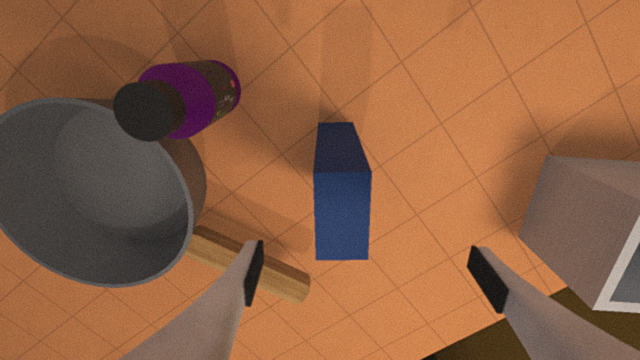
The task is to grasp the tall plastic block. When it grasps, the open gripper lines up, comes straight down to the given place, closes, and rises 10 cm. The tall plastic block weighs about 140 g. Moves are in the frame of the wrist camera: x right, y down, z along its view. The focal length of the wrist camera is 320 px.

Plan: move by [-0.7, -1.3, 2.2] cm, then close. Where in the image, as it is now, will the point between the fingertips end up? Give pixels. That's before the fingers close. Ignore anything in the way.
[344, 217]

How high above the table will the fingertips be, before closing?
11.6 cm

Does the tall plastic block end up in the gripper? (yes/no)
no

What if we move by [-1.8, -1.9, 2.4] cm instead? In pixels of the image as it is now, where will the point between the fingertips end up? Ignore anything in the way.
[323, 203]

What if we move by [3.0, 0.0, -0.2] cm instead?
[438, 254]
